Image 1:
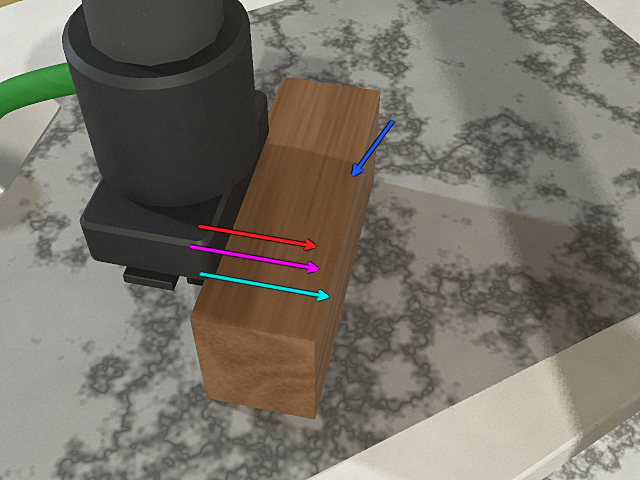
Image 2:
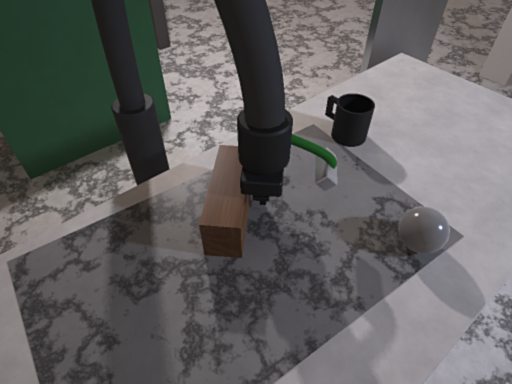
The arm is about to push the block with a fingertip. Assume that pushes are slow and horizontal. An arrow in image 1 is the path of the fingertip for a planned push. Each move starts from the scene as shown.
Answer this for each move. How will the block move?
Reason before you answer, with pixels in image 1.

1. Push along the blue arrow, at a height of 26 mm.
Center of mass: (297, 237)
Path: (392, 121) to (353, 174)
The line of the push goes through the center of mass.
That leaves almost no lever to turn it.
Answer: It slides along with almost no turn.

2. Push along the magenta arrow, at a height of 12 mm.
Center of mass: (297, 237)
Path: (191, 246) to (316, 268)
The line of the push goes through the center of mass.
That leaves almost no lever to turn it.
Answer: It slides along with almost no turn.
